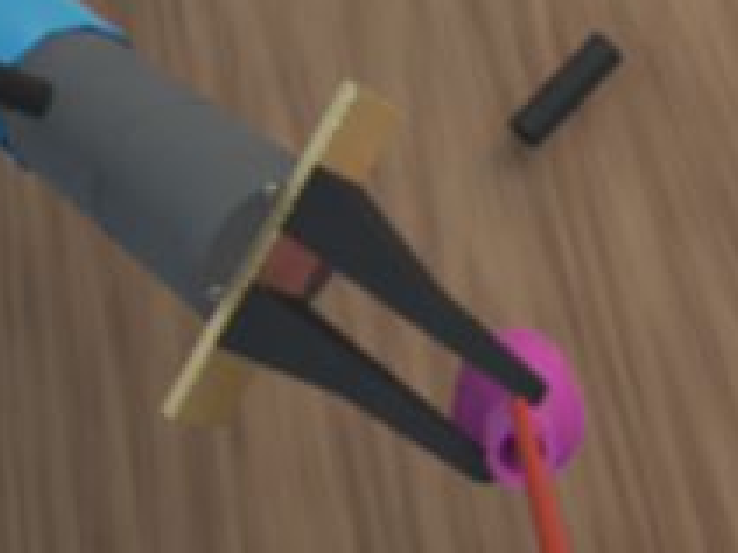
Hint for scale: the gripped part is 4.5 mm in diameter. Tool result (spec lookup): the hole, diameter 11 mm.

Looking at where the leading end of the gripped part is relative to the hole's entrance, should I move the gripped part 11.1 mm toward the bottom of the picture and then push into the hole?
No. Swing the gripped part's rear end 2 degrees to the left and 5 degrees toward the top of the picture, pivoting on its tip. Then make that move, and push it straight in.
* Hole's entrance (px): [522, 452]
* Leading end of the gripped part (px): [517, 406]
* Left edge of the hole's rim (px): [498, 452]
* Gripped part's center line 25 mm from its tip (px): [525, 439]
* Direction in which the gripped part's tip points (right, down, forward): [-0.08, -0.21, 0.97]
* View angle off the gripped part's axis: 17 degrees

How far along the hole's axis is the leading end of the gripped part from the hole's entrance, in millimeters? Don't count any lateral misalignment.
Hard to tell when looking along the axis: probably 0 to 19 mm. A look from the side would help.
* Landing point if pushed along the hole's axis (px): [517, 405]
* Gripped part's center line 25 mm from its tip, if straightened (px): [520, 428]
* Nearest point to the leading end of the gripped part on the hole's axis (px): [522, 452]
